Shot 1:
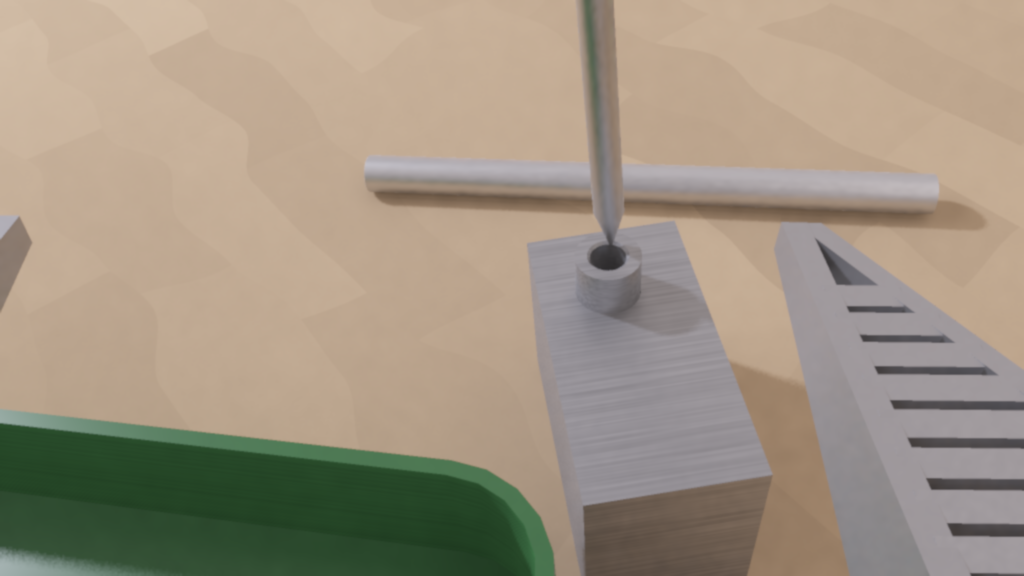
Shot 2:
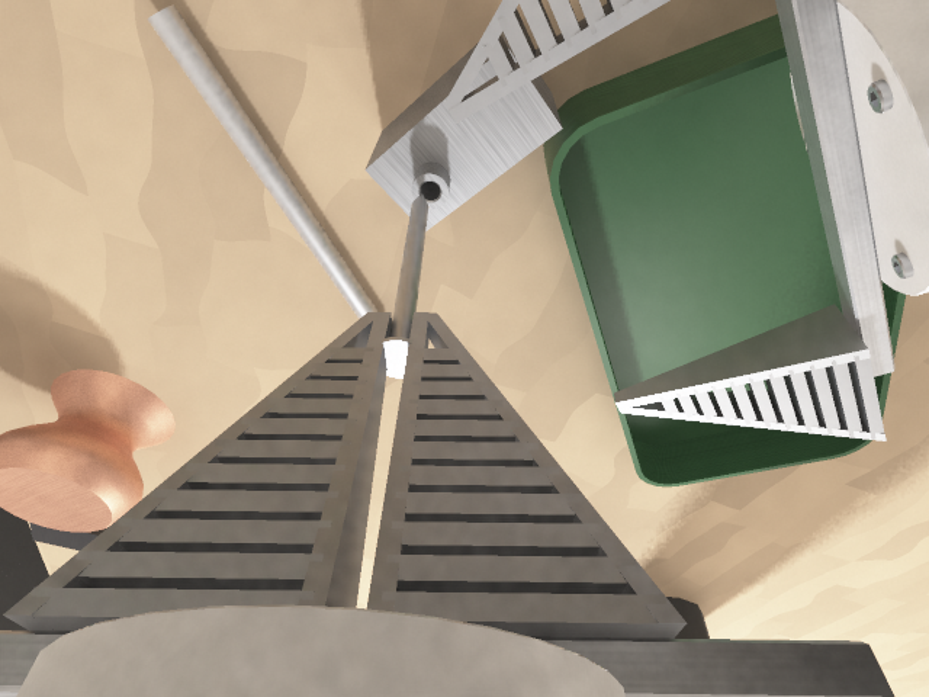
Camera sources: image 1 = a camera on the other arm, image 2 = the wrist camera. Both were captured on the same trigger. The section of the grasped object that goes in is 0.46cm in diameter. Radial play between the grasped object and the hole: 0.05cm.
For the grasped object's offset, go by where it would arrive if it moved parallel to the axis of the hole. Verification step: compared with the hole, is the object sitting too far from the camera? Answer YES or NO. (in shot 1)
YES
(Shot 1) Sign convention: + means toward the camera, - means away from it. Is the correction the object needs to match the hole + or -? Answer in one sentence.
The correction is +.
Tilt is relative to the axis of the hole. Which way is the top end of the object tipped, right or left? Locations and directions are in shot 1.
It's tipped left.
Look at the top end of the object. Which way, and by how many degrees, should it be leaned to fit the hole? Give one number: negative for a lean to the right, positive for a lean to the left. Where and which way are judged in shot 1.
-3°
